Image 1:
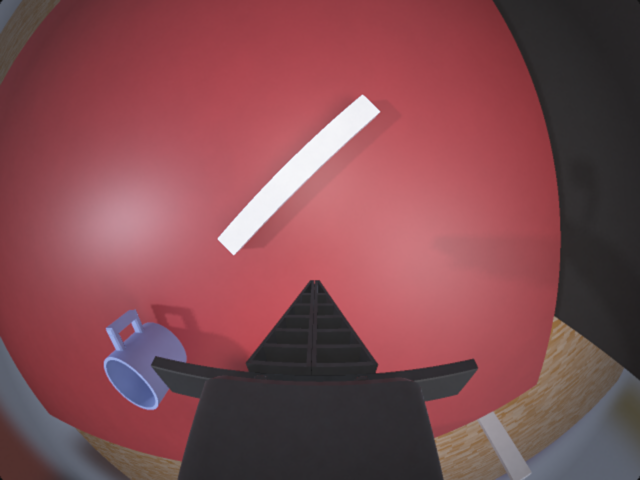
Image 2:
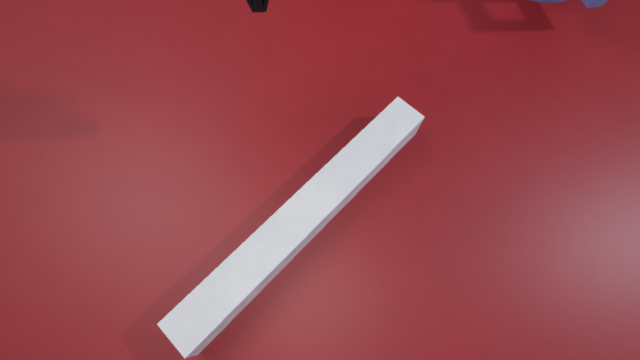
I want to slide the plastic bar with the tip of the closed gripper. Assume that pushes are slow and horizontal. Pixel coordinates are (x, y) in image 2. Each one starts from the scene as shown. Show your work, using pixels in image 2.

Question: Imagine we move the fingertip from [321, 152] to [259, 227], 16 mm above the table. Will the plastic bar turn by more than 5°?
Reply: Center of mass: [307, 213]
Looking along the push, its line passes 14 mm right of the center of mass.
The fingertip meets that side 83° from head-on, so it slides along it, and the force ends up near the center of mass.
Answer: No.

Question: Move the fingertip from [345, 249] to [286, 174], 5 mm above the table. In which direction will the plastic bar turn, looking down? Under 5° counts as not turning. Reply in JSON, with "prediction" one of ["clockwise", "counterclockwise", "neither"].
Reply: Center of mass: [307, 213]
Looking along the push, its line passes 5 mm right of the center of mass.
Pushing on the right turns it counterclockwise.
Answer: {"prediction": "counterclockwise"}

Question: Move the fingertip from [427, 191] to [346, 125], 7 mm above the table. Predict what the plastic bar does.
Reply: Center of mass: [307, 213]
Looking along the push, its line passes 57 mm right of the center of mass.
Pushing on the right turns it counterclockwise.
Answer: It slides, and turns counterclockwise by about 25° (seen from above).

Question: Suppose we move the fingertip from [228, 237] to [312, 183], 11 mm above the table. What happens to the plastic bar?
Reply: Center of mass: [307, 213]
Looking along the push, its line passes 12 mm left of the center of mass.
The fingertip meets that side 79° from head-on, so it slides along it, and the force ends up near the center of mass.
Answer: It slides along with almost no turn.

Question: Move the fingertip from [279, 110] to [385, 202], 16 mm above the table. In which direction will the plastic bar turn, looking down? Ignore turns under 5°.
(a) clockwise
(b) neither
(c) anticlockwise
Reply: Center of mass: [307, 213]
Looking along the push, its line passes 32 mm left of the center of mass.
Pushing on the left turns it clockwise.
Answer: a

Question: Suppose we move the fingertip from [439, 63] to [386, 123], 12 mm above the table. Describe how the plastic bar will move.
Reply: Center of mass: [307, 213]
The line of the push goes through the center of mass.
That leaves almost no lever to turn it.
Answer: It slides along with almost no turn.
